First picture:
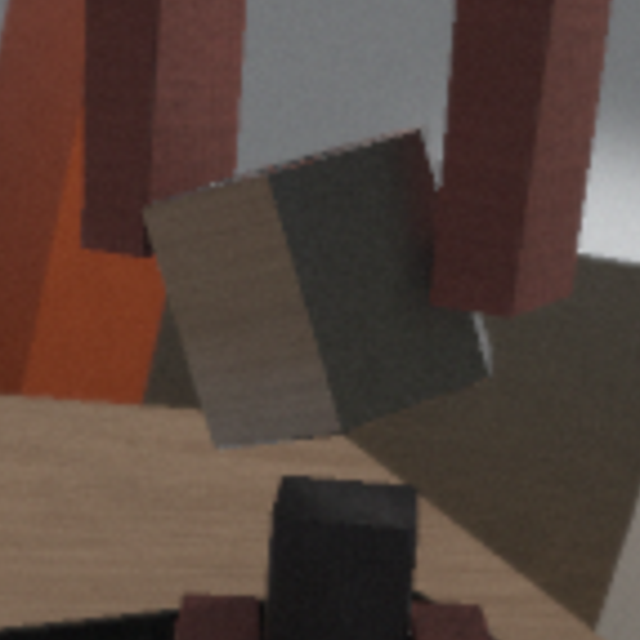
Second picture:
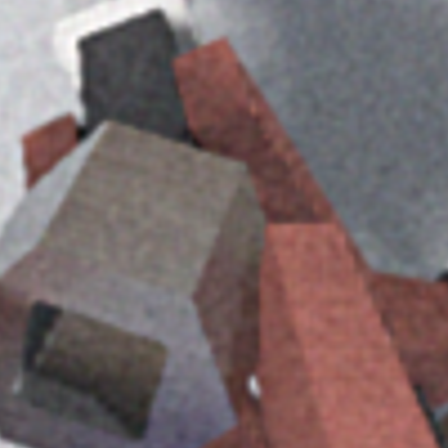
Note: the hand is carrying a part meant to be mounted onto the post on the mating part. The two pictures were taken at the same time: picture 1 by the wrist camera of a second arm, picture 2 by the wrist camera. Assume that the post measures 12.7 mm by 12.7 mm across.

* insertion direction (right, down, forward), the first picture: [-0.07, 0.97, 0.24]
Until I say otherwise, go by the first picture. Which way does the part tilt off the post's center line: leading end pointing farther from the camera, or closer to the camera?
closer
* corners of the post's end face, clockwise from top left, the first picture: (282, 474), (418, 485), (419, 529), (270, 516)
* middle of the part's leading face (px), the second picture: (153, 238)
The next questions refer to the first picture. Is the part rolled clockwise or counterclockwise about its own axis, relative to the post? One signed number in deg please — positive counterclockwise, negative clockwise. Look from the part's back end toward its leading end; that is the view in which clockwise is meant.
-33
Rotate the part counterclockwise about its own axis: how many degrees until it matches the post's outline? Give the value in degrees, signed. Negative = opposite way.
33
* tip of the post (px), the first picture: (347, 500)
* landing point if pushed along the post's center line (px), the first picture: (351, 483)
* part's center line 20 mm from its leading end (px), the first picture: (296, 187)
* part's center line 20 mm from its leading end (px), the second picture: (96, 357)
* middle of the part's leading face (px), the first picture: (358, 399)
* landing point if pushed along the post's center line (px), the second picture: (148, 200)
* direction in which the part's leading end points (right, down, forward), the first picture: [0.28, 0.95, 0.16]
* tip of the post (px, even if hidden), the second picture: (164, 239)
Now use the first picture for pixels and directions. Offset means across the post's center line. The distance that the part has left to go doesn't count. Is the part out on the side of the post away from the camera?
Yes
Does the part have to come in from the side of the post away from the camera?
Yes
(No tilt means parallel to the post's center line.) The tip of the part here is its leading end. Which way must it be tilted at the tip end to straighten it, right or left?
left
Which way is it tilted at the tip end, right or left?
right
